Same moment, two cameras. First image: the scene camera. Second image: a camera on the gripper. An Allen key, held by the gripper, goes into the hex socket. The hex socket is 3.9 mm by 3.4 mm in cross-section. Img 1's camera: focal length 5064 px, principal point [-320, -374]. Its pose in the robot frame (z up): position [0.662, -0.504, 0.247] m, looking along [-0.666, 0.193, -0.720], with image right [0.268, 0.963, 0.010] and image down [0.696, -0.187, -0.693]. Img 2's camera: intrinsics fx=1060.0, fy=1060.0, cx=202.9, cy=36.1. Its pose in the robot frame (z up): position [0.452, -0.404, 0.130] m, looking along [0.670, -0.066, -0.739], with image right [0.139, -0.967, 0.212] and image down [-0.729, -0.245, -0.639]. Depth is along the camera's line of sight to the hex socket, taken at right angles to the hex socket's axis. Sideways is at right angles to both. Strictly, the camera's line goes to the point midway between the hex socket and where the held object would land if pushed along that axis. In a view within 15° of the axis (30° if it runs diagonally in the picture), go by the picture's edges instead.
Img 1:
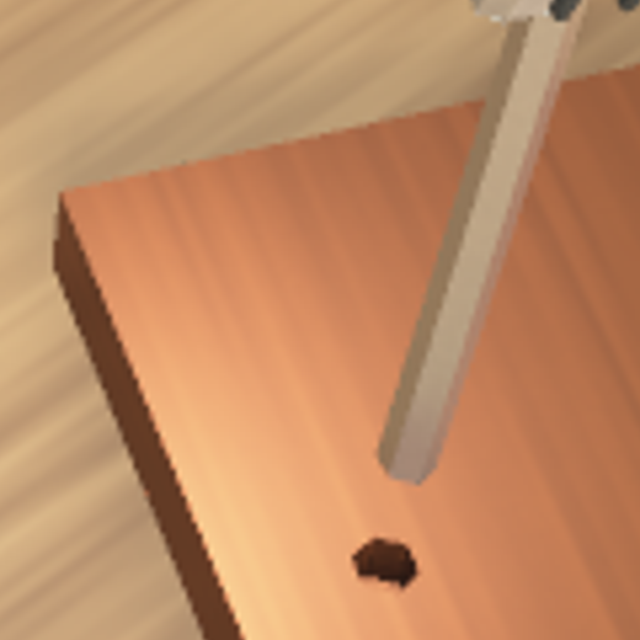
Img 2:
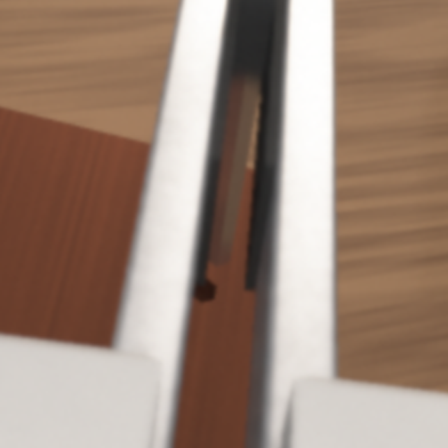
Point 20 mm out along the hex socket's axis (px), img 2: [239, 209]
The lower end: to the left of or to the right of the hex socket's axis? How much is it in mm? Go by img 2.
0 mm
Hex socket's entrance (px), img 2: [203, 289]
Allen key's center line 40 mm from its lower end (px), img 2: [246, 68]
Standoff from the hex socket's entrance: 9 mm
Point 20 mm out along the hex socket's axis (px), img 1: [426, 353]
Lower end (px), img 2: [218, 255]
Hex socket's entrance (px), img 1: [385, 565]
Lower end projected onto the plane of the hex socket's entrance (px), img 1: [385, 562]
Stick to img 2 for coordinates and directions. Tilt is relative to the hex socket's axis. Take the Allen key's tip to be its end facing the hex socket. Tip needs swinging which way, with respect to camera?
Toward the camera.
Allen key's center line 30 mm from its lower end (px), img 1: [531, 67]
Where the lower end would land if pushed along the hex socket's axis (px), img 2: [202, 290]
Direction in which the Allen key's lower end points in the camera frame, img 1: [-0.13, 0.78, 0.62]
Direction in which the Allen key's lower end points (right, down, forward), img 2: [-0.05, 0.60, 0.80]
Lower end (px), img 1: [404, 464]
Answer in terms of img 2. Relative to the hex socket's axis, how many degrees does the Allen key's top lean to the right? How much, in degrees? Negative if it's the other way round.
-6.8
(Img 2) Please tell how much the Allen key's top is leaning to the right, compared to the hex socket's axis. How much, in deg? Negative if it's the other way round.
-6.8
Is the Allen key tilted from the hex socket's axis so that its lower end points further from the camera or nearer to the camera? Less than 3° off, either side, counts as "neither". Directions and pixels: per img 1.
Nearer
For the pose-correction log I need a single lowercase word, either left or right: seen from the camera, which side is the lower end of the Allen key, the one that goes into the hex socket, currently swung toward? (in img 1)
left
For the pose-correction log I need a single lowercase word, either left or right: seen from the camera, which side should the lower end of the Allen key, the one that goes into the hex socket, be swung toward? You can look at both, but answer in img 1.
right
